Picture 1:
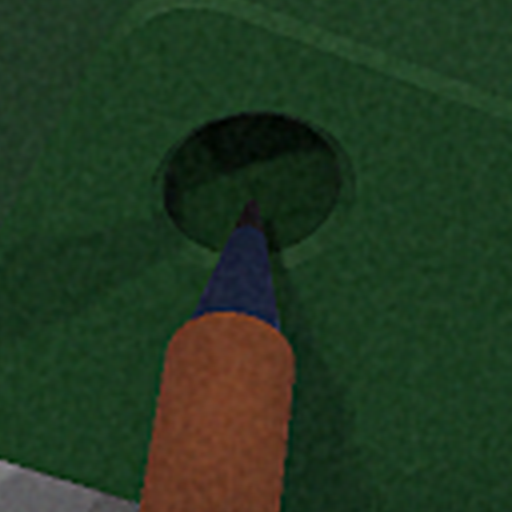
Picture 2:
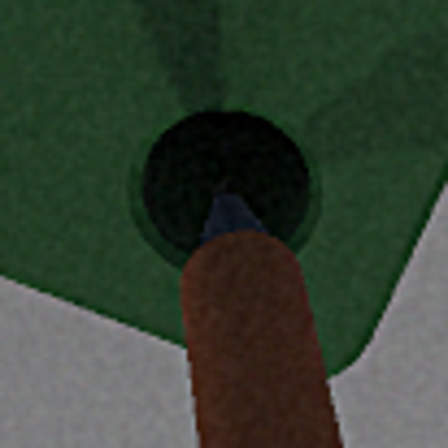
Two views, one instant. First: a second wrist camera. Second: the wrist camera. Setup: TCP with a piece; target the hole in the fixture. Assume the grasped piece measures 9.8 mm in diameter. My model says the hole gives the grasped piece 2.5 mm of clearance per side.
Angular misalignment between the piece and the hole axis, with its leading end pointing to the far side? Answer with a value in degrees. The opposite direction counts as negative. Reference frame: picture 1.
+2
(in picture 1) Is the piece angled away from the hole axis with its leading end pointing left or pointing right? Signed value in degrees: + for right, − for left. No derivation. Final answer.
+9
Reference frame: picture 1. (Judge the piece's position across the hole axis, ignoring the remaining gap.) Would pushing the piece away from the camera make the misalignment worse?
Yes
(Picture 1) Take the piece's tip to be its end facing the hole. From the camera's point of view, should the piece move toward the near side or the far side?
Toward the near side.
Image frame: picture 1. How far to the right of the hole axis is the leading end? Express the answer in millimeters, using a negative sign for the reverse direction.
-0.1
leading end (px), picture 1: (252, 203)
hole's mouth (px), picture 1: (252, 194)
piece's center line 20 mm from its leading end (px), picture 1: (230, 361)
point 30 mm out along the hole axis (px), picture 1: (282, 445)
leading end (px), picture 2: (224, 185)
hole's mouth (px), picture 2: (224, 192)
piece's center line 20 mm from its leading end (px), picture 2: (242, 287)
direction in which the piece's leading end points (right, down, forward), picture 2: [-0.14, -0.27, 0.95]
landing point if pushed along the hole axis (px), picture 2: (224, 184)
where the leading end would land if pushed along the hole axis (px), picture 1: (252, 202)
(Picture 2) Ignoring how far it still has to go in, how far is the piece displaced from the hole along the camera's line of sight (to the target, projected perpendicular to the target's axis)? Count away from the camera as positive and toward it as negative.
-0.7 mm
